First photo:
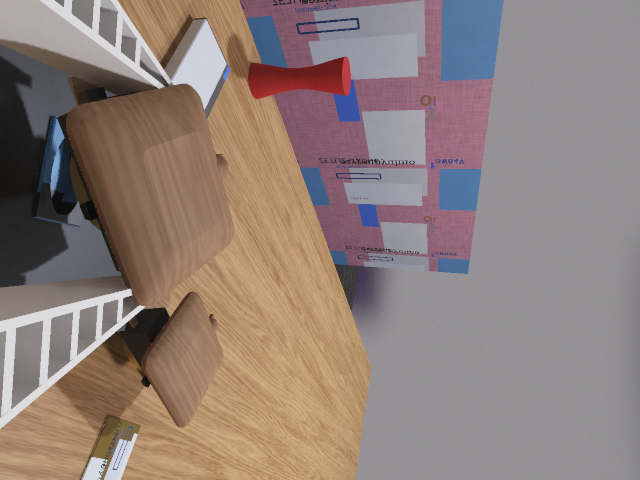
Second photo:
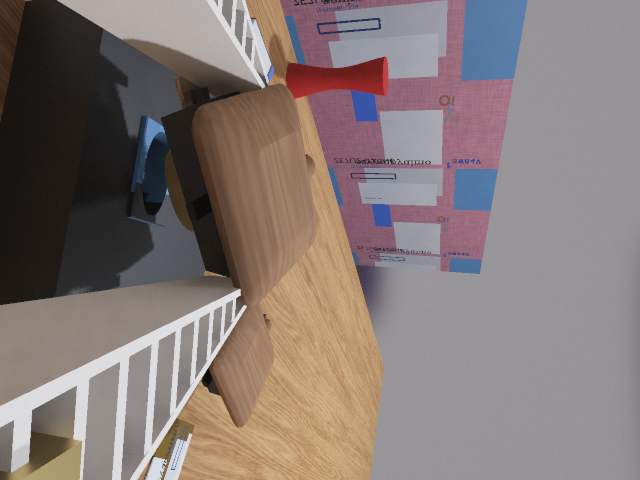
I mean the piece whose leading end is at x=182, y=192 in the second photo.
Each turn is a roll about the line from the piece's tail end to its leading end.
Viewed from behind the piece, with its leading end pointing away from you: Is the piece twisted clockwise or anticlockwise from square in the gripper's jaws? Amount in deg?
26° anticlockwise
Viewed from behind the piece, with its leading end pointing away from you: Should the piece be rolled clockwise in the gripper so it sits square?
Yes
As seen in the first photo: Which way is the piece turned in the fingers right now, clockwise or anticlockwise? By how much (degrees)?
26° anticlockwise
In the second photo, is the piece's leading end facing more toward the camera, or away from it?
Away
